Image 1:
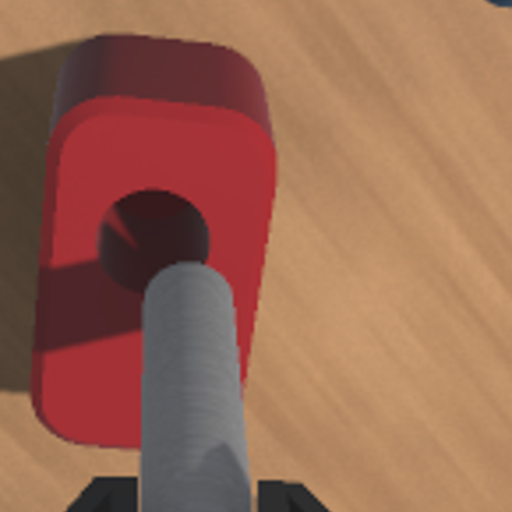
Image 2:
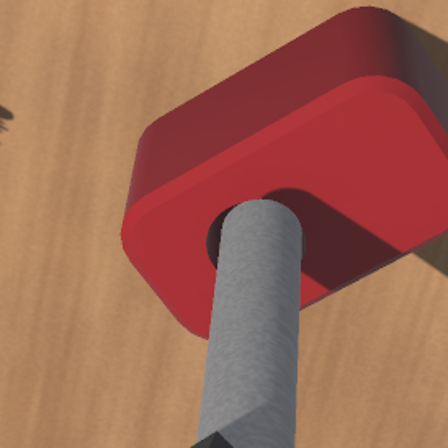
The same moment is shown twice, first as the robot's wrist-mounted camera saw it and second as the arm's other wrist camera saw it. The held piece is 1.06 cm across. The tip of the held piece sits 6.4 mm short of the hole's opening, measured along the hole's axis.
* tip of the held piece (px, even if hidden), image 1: (188, 302)
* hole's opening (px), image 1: (153, 243)
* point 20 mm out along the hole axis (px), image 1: (153, 319)
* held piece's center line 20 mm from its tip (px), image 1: (191, 379)
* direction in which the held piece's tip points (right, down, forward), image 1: [-0.03, -0.52, 0.86]
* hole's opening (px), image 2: (255, 244)
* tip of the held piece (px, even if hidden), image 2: (262, 230)
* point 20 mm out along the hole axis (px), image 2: (252, 328)
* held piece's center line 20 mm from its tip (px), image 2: (255, 321)
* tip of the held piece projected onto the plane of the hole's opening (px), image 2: (262, 206)
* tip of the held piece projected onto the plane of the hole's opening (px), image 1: (187, 278)
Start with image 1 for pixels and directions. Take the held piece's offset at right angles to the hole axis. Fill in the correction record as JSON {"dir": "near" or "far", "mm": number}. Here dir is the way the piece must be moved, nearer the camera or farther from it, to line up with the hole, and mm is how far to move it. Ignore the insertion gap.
{"dir": "near", "mm": 4.7}
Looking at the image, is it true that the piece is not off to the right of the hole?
No
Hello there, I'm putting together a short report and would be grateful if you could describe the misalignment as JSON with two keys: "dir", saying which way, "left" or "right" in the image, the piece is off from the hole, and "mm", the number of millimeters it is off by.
{"dir": "right", "mm": 4.0}
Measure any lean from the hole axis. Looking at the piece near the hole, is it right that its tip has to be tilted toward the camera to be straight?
Yes
